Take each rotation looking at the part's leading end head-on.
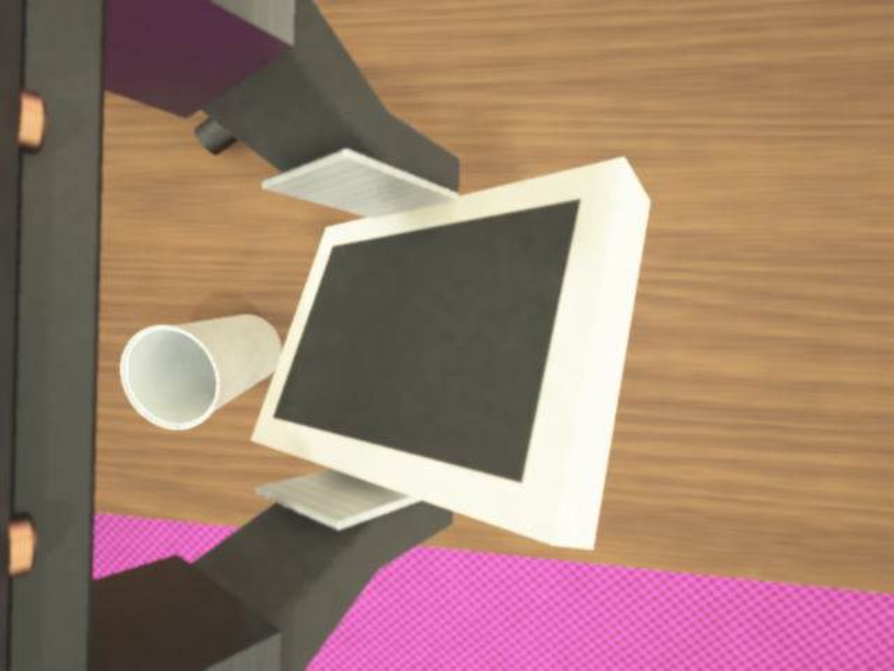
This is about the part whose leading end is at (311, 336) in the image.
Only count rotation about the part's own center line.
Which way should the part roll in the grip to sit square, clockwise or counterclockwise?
Clockwise
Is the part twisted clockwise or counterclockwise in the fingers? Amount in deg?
Counterclockwise, 19.7°
